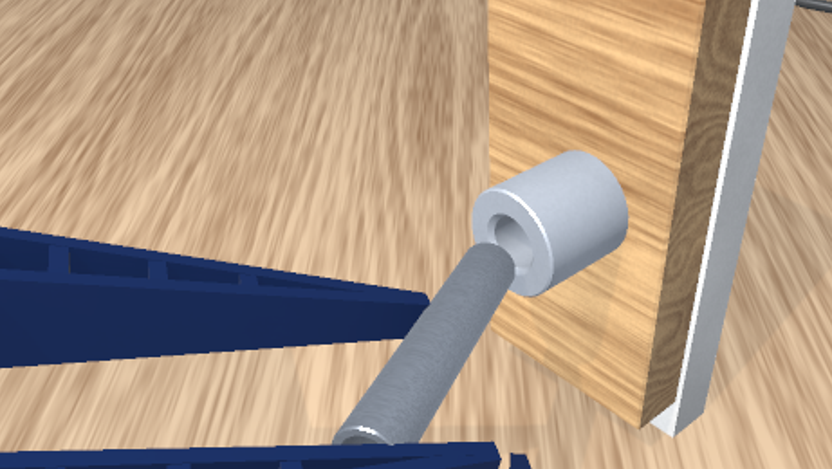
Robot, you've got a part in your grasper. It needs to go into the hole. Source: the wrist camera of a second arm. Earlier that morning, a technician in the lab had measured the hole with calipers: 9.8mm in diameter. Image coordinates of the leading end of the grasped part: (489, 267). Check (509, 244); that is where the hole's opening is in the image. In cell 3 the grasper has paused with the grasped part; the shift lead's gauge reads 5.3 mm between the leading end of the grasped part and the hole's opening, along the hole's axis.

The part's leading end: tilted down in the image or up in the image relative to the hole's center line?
Up

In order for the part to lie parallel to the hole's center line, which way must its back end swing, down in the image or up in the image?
Up

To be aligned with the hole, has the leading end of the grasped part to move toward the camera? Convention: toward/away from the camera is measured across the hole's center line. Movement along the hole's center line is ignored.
Yes

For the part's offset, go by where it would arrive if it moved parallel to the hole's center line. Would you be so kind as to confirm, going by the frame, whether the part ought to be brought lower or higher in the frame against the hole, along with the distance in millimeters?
Higher, 2 mm

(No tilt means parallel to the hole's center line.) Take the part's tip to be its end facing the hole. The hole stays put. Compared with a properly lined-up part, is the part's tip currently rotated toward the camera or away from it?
The tip is rotated 27° away from the camera.

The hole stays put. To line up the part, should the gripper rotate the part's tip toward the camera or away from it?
Rotate the tip 27° toward the camera.

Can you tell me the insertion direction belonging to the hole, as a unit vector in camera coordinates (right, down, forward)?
[0.71, -0.46, 0.53]

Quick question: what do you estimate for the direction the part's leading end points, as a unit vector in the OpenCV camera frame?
[0.27, -0.55, 0.79]

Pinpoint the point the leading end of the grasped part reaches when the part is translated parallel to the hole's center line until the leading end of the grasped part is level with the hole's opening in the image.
(511, 255)

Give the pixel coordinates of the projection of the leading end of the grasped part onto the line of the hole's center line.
(487, 256)

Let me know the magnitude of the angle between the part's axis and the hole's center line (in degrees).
31

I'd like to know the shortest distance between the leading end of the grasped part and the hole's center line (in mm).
2
